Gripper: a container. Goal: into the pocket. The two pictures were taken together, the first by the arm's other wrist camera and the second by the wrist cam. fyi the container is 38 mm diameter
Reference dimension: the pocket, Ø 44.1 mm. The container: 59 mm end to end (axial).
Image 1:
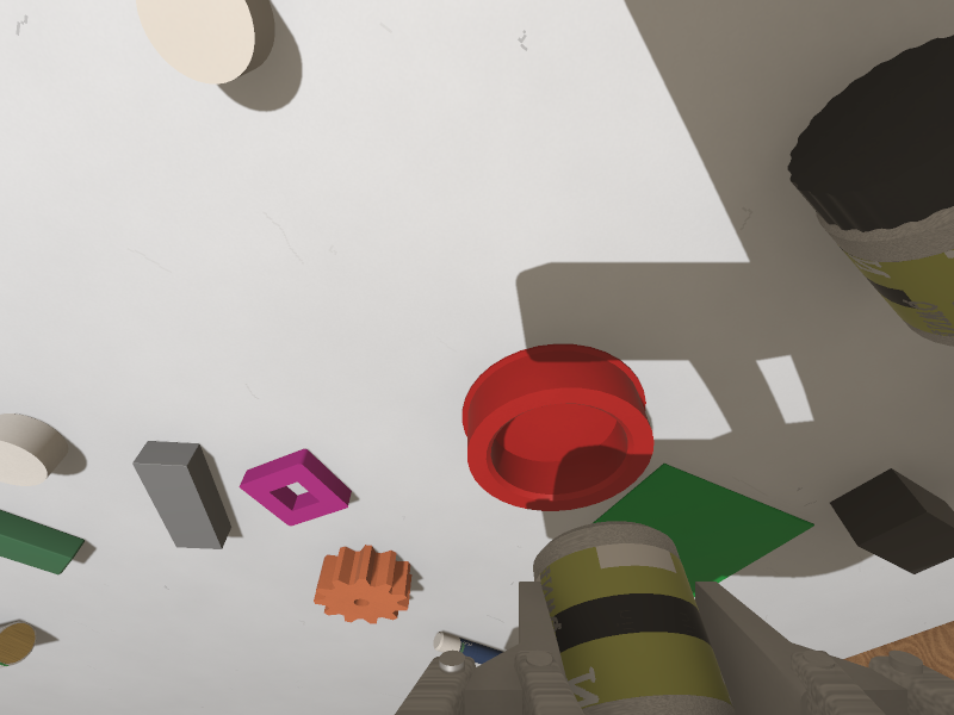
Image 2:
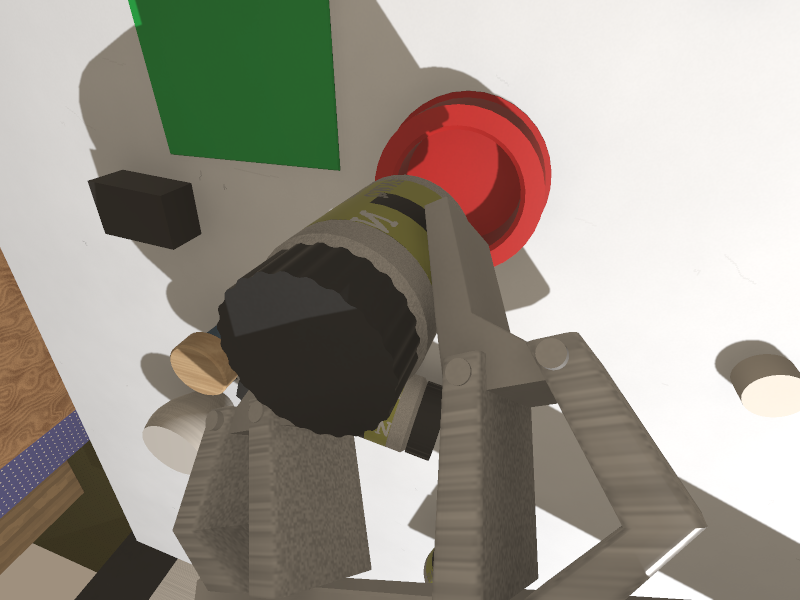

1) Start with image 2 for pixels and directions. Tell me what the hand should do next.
Swing the container's back end 3 degrees right, pivoting on its leading end. Shift the container 7.1 mm right and 2.3 mm up in the image. Then slide it straight in.
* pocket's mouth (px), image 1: (559, 456)
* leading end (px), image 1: (601, 555)
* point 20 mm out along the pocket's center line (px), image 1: (568, 510)
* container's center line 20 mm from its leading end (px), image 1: (620, 634)
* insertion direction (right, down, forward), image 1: [0.00, -0.62, 0.78]
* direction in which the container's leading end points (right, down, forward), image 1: [-0.04, -0.65, 0.76]
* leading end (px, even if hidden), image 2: (409, 239)
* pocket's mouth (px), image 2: (454, 197)
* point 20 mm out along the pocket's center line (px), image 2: (443, 218)
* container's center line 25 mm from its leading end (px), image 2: (376, 277)
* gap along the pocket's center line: 33.3 mm
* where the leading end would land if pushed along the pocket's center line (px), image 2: (434, 202)
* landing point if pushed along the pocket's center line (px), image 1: (581, 459)
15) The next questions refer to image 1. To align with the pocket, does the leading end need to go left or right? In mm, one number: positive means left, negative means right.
6.8
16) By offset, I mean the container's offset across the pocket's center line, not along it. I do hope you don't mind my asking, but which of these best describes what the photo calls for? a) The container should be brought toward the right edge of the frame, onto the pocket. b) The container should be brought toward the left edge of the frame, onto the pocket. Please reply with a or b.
b
